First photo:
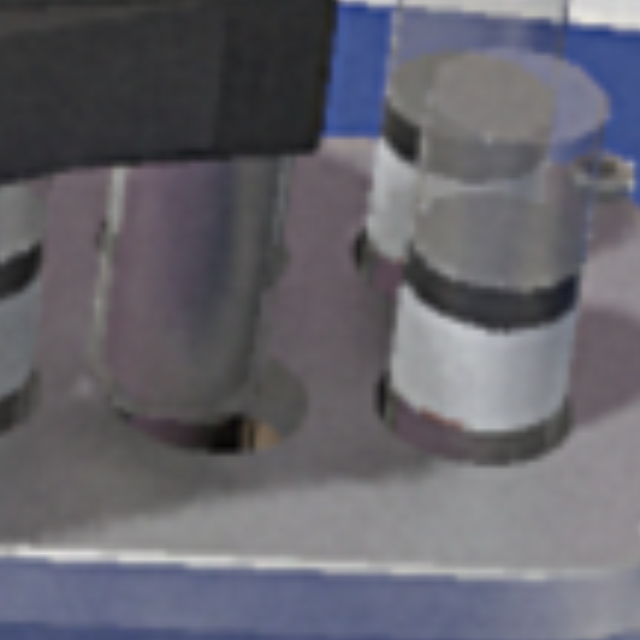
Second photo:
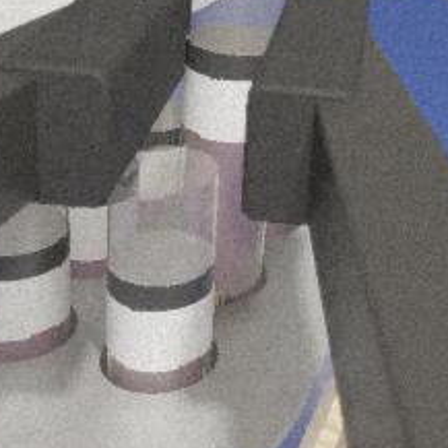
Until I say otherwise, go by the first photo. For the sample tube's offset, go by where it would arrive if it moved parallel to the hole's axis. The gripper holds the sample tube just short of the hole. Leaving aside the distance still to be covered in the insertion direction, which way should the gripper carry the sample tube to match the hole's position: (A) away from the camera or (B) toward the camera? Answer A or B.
A
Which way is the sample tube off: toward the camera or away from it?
Toward the camera, 1.0 mm.
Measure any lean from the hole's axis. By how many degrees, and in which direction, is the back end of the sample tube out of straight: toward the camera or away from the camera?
1.8°, toward the camera
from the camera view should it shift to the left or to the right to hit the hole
to the right
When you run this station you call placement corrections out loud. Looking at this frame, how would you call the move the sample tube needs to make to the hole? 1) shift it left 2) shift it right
2
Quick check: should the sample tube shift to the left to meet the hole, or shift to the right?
It should shift to the right.
